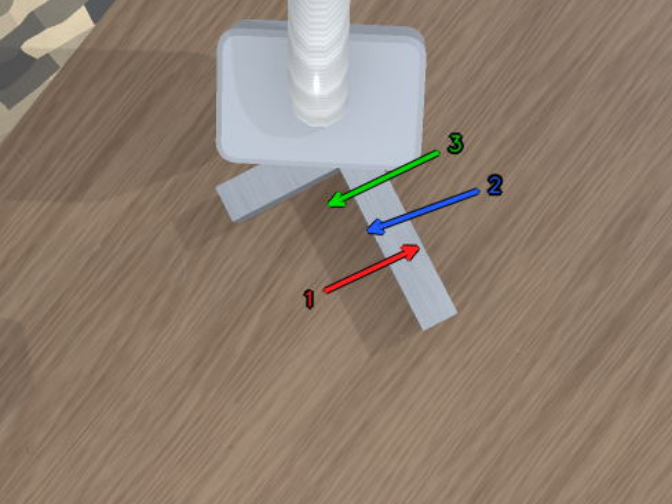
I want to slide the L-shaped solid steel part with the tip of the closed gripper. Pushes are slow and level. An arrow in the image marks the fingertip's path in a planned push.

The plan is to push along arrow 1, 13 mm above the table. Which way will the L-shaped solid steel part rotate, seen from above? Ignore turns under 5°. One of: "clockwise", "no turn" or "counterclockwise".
counterclockwise
